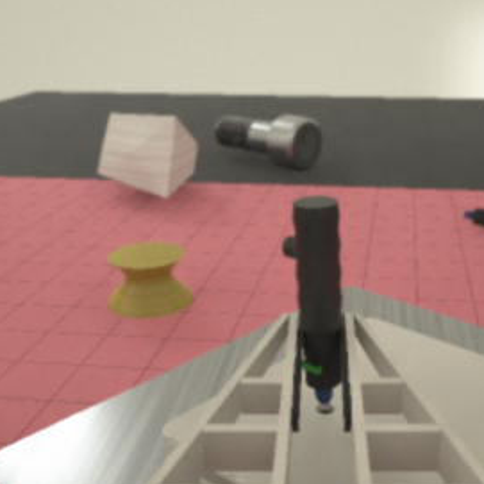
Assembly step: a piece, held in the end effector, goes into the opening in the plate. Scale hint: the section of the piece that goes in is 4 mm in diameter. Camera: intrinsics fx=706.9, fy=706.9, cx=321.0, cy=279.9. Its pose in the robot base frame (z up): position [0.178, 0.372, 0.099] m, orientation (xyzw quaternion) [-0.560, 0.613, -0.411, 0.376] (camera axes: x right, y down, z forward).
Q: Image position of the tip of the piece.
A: [324, 401]

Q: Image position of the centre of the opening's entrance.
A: [325, 408]

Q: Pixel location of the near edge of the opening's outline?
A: [325, 414]

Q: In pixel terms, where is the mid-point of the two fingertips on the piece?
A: [321, 322]

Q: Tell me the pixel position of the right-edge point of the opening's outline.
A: [335, 408]

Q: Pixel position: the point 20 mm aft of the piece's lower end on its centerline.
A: [320, 317]

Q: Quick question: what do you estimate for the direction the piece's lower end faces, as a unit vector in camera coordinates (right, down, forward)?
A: [0.04, 0.93, 0.37]

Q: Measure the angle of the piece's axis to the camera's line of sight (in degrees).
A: 58.3°

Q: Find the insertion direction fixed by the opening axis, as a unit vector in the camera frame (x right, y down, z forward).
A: [0.00, 0.93, 0.38]

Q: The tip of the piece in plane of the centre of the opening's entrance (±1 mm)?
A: no

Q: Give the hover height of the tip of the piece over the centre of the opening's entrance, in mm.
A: 3.8 mm

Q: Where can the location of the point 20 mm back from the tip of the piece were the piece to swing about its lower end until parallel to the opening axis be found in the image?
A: [324, 317]

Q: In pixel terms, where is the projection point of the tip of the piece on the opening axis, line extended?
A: [325, 394]

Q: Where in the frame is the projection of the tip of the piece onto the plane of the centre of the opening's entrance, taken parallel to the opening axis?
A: [324, 416]

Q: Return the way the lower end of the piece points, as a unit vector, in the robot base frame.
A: [-0.01, -0.04, -1.00]

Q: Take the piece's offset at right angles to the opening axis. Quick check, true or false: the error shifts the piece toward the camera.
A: True

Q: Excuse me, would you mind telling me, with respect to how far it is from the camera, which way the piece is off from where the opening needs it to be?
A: Too near the camera

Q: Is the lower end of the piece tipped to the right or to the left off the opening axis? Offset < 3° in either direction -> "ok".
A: ok

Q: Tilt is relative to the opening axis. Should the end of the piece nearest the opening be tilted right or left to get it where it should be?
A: left

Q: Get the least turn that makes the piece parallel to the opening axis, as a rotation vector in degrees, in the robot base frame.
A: [2, -1, 0]

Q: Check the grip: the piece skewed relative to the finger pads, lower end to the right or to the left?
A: right

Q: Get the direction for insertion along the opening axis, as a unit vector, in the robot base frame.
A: [0.00, 0.00, -1.00]
